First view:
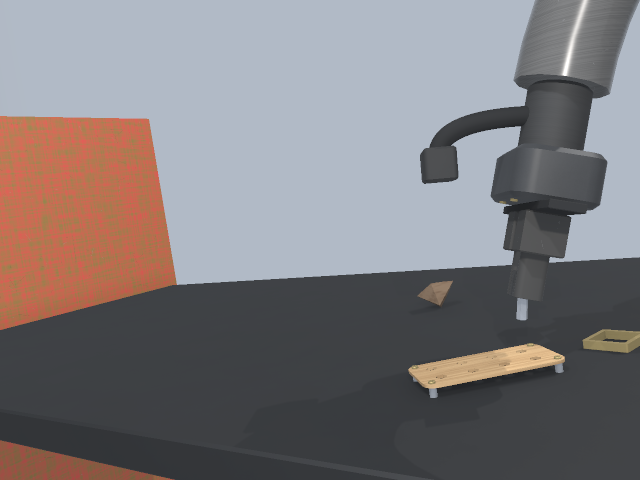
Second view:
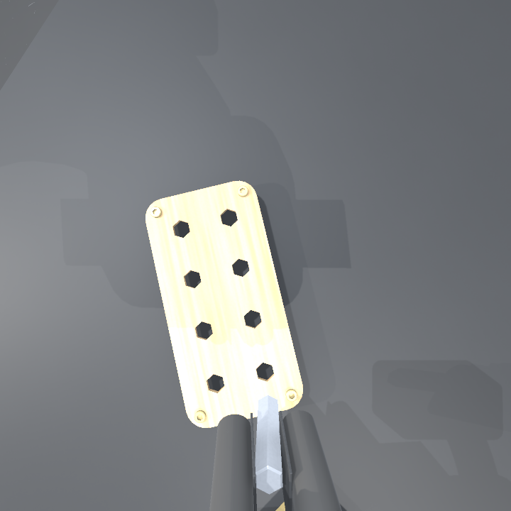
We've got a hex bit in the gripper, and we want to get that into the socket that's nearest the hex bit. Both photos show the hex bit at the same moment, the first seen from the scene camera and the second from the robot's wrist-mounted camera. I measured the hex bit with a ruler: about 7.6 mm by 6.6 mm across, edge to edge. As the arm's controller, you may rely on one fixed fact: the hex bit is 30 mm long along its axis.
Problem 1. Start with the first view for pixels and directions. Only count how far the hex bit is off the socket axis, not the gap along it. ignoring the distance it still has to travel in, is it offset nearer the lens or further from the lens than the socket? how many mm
further from the lens, 1.6 mm
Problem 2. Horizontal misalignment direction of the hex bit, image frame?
right
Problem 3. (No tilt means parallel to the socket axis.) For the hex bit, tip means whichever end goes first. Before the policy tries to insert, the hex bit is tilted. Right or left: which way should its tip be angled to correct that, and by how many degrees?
Right, 10 degrees
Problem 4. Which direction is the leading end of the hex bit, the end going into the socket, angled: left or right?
left
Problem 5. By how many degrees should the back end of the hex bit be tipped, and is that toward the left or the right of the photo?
10°, toward the left.
